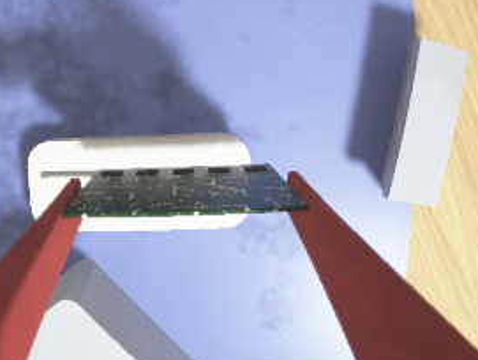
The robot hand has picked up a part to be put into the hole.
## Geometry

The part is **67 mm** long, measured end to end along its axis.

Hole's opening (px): [119, 172]
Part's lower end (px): [183, 168]
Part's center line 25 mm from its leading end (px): [184, 181]
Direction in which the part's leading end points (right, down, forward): [0.02, -0.12, 0.99]
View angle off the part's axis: 11 degrees
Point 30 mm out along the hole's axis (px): [110, 188]
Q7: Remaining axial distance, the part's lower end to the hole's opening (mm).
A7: Unclear when looking along the axis: about 4 to 27 mm. A side view would settle it.
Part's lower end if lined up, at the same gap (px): [116, 178]
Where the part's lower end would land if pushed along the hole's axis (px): [183, 163]
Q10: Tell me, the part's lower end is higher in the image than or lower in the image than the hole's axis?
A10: Higher
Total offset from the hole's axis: 29 mm
